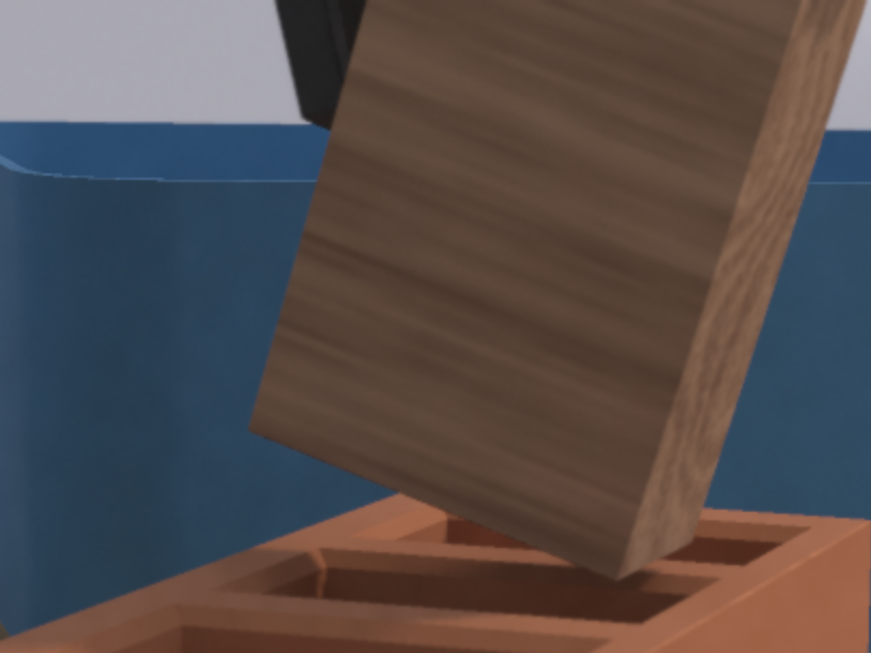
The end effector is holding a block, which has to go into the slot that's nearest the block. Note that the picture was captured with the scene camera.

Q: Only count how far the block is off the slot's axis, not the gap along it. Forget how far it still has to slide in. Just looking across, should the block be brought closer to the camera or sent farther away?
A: closer
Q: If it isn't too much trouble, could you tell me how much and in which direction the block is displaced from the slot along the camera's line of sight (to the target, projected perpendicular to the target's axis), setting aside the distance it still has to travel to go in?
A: 7.3 mm away from the camera
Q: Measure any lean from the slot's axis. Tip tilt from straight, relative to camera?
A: 7° away from the camera.
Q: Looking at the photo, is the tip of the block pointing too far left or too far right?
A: It's pointing too far left.
